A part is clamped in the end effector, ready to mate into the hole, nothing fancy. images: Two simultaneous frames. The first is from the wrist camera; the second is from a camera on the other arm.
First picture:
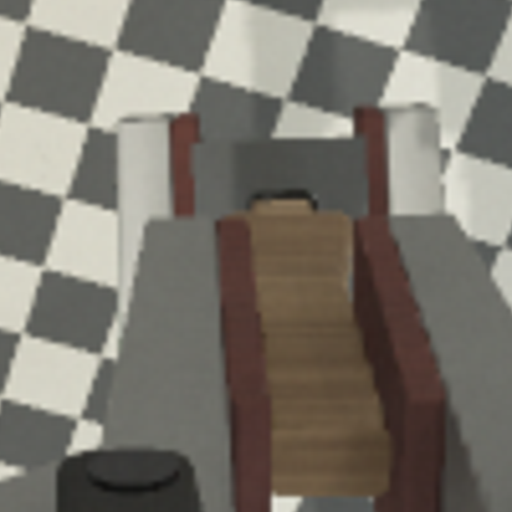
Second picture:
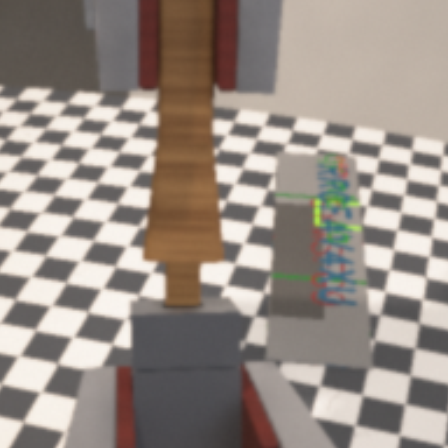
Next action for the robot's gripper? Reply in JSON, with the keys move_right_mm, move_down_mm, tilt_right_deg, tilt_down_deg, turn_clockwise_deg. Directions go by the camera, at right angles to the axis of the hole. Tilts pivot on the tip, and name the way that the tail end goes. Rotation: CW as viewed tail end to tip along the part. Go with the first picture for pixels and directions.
{"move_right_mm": 0.0, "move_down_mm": -0.2, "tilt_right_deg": -2, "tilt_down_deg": -12, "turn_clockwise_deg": -2}

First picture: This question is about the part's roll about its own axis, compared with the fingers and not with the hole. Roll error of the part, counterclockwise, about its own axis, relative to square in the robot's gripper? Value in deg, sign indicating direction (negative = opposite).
0
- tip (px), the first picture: [281, 218]
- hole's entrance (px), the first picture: [282, 216]
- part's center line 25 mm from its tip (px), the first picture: [296, 294]
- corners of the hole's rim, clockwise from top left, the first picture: [248, 194], [313, 192], [315, 238], [250, 241]
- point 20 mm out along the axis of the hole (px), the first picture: [283, 224]
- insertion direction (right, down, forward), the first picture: [0.11, -0.12, 0.99]
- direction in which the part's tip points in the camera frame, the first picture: [0.06, -0.33, 0.94]
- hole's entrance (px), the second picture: [182, 305]
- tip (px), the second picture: [182, 302]
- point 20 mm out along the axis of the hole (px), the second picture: [178, 171]
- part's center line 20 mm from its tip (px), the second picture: [184, 171]
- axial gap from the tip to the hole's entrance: 0.5 mm
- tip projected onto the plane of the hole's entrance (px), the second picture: [182, 305]
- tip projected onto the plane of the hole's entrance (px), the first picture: [281, 218]
